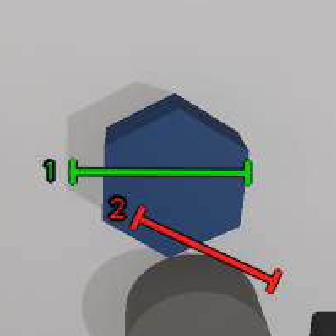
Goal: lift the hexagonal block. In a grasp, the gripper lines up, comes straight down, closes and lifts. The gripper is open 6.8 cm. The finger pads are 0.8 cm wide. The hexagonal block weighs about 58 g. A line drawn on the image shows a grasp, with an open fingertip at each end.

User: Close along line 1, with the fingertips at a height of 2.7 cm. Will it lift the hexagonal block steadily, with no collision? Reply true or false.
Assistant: false
